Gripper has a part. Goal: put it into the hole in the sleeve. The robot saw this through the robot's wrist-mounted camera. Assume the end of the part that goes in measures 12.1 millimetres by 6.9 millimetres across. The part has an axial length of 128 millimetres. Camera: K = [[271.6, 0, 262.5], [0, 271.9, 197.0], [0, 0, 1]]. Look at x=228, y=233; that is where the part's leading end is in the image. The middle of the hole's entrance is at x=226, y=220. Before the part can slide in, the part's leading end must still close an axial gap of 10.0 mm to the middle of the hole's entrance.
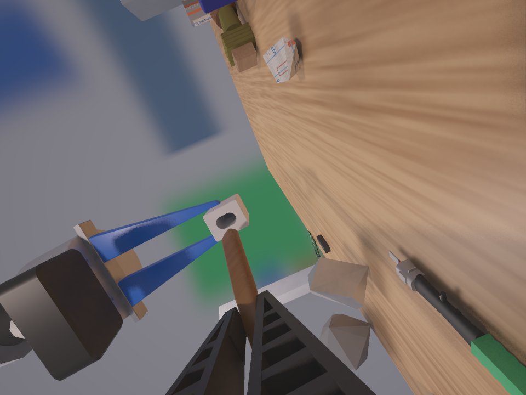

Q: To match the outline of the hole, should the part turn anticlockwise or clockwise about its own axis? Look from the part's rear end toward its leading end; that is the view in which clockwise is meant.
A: clockwise

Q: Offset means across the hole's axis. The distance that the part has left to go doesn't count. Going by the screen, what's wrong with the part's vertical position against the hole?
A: It's low

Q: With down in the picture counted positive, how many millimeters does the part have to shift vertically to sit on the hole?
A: -5.4 mm

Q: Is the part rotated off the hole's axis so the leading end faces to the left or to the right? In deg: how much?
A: left, 13°

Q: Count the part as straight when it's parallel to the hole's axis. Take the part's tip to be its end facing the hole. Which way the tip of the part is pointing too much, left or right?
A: It points too much to the left.

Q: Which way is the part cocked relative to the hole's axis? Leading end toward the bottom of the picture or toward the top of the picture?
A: up

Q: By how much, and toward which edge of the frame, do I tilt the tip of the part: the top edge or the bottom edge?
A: 22° toward the bottom edge

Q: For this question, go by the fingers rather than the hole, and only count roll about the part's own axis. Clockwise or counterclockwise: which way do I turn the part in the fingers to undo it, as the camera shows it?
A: clockwise

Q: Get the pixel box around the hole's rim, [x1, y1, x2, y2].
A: [216, 212, 236, 229]

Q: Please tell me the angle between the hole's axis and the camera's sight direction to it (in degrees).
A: 12°

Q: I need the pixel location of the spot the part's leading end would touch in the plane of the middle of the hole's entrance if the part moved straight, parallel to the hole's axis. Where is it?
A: x=229, y=229

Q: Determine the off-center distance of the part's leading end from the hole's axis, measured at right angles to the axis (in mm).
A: 5.8 mm
